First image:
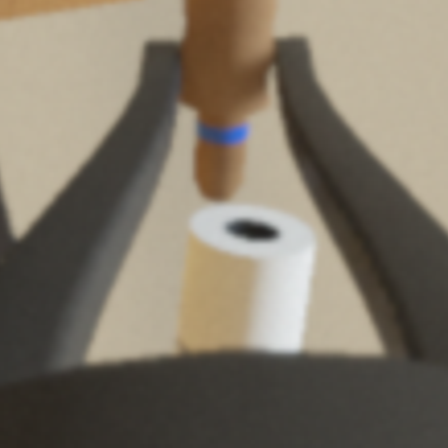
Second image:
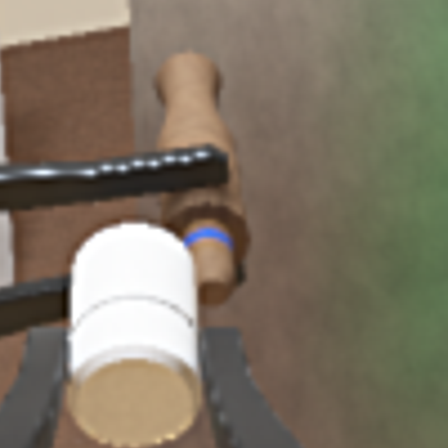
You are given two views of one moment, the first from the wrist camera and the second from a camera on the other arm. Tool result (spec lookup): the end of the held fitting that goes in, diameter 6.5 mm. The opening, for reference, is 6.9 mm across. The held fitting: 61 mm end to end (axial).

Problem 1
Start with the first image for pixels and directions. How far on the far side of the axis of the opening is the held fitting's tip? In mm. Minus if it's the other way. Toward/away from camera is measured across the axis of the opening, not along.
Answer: 8.7

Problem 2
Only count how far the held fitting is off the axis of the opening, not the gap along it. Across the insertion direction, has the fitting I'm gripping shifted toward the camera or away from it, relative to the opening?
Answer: It has shifted away from the camera.

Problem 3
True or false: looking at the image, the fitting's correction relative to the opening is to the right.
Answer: True

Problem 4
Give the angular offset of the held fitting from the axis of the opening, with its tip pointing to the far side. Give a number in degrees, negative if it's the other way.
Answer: 2

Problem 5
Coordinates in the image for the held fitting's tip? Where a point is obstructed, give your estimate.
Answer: (217, 195)

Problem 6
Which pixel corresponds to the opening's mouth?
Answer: (252, 230)

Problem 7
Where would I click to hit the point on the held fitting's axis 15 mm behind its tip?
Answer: (224, 82)

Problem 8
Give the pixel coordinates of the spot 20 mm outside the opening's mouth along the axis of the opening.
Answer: (275, 71)

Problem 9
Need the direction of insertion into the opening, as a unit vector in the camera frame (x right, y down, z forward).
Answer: [-0.13, 0.96, 0.24]

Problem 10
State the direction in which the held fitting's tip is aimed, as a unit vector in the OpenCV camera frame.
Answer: [-0.06, 0.96, 0.27]

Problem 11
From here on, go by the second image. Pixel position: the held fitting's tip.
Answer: (211, 293)

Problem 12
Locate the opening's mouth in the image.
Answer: (134, 276)

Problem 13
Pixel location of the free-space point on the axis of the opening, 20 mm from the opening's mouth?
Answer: (134, 188)

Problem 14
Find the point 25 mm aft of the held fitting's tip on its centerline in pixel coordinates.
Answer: (200, 195)

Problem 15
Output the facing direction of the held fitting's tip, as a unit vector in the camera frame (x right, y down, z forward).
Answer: [0.02, 0.52, -0.85]

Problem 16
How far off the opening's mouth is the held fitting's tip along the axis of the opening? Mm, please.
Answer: 0.2 mm

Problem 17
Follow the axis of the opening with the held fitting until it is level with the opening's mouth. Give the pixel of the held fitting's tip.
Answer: (211, 294)

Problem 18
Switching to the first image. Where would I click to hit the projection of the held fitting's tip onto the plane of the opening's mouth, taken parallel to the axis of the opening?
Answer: (217, 197)

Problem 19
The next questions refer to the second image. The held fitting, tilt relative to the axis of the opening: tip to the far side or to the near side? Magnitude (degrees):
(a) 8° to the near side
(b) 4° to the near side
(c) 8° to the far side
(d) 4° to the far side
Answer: b

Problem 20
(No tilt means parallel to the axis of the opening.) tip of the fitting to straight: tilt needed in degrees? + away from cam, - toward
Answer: +4°
